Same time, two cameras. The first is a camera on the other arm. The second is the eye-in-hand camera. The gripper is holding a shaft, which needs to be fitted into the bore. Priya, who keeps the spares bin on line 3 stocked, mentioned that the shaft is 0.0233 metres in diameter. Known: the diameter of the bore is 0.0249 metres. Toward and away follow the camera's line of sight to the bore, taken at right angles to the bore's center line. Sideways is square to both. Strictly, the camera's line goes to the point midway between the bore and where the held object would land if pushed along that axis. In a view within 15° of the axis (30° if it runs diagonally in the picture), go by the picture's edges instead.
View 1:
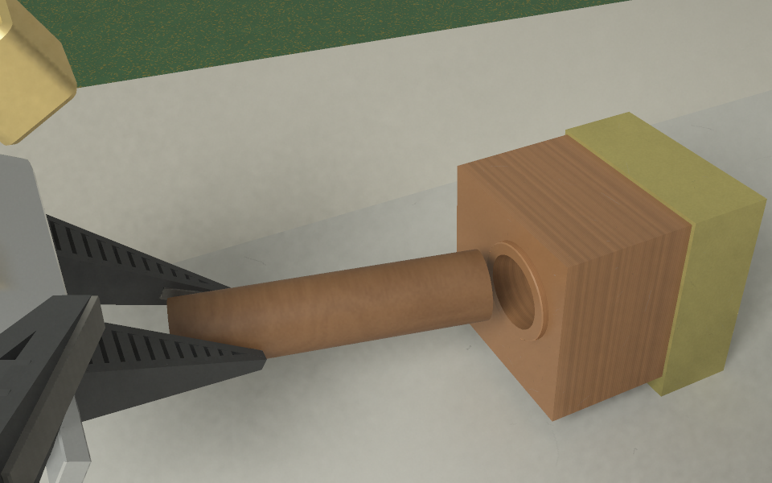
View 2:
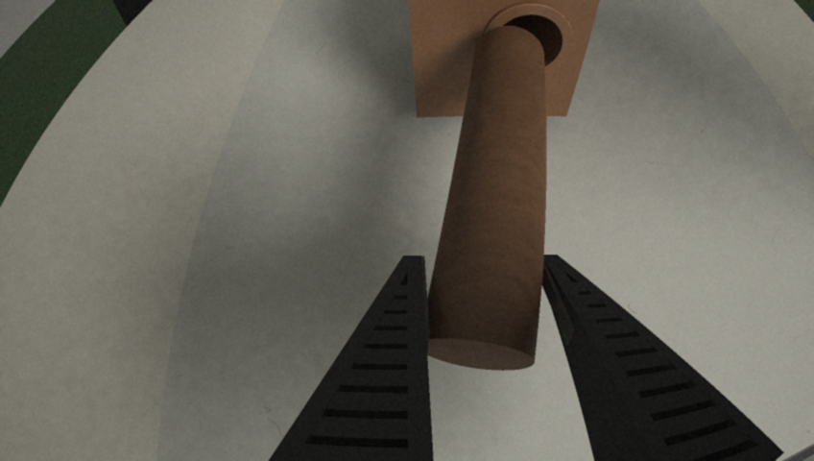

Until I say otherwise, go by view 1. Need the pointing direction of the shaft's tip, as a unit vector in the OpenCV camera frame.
[0.97, -0.15, 0.17]

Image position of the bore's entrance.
[513, 292]

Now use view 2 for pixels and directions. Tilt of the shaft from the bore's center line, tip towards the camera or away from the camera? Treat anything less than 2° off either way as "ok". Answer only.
away

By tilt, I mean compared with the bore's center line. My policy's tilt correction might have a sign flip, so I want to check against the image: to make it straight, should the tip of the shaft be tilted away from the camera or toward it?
The tip should be tilted toward the camera.

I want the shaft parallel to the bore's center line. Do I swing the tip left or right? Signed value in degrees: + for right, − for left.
-11

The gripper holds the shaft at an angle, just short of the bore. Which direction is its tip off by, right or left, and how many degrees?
Right, 11 degrees

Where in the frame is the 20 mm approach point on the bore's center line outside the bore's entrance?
[541, 79]

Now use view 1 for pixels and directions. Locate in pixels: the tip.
[481, 284]

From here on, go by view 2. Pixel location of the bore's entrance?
[528, 44]

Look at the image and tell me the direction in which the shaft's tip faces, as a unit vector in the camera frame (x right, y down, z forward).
[0.21, -0.85, 0.48]

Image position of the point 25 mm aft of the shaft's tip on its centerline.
[506, 102]

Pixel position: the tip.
[509, 55]

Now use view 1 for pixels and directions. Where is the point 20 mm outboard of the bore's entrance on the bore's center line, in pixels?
[457, 311]

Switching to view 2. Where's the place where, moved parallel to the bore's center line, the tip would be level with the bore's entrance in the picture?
[505, 44]

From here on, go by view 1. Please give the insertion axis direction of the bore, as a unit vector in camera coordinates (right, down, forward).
[0.91, -0.28, 0.32]

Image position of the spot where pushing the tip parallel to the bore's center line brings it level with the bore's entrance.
[499, 278]

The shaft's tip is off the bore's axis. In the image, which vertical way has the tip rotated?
Down

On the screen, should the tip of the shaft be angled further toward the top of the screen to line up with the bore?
Yes
